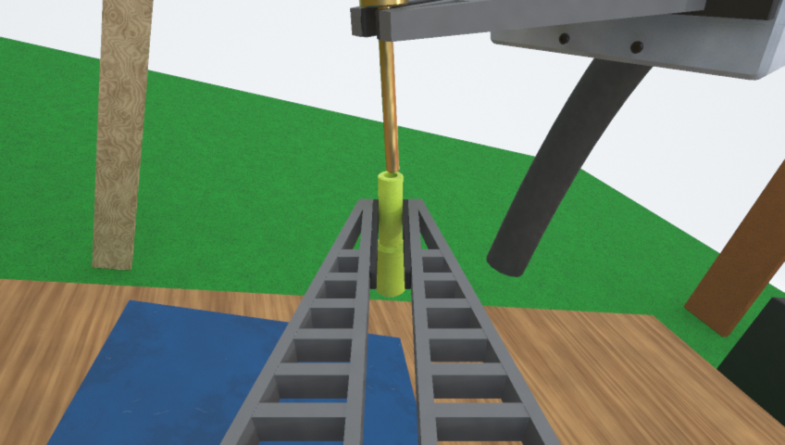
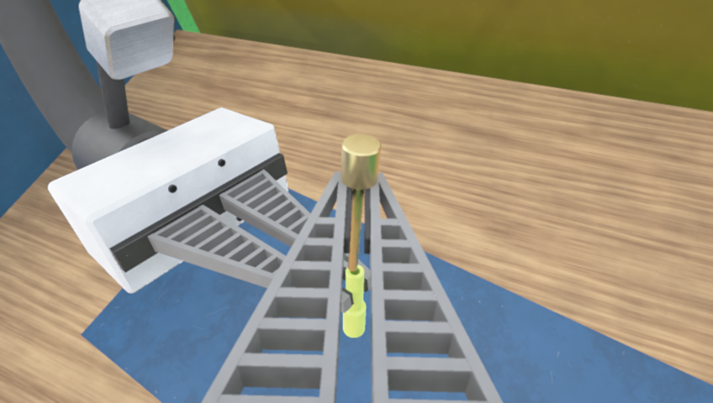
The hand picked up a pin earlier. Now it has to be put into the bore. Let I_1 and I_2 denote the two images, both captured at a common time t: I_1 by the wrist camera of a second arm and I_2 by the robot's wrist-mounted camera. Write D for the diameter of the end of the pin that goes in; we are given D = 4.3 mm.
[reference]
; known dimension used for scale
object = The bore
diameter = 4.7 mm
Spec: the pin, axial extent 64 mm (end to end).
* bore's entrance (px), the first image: (390, 175)
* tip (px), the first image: (392, 170)
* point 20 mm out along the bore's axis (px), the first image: (390, 114)
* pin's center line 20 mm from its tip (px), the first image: (389, 109)
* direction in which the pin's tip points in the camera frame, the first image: [0.05, 0.88, 0.47]
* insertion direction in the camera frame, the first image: [0.00, 0.88, 0.48]
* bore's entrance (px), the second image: (355, 271)
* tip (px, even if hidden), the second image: (352, 268)
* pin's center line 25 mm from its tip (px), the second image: (355, 226)
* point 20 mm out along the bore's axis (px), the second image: (355, 239)
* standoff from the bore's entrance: 0.0018 m
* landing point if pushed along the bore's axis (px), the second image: (352, 270)
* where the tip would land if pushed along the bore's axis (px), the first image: (392, 176)
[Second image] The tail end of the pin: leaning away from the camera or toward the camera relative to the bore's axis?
away
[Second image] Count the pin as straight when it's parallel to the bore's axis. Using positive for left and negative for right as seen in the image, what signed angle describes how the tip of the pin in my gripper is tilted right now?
2°
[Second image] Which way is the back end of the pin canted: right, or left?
It's canted right.
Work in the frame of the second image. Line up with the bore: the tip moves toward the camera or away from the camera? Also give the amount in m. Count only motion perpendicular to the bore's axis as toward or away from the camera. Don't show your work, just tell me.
0.0000 m
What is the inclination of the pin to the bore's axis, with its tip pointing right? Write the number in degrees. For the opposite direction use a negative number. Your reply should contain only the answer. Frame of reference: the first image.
3
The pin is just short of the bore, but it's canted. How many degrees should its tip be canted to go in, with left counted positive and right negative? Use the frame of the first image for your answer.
+3°
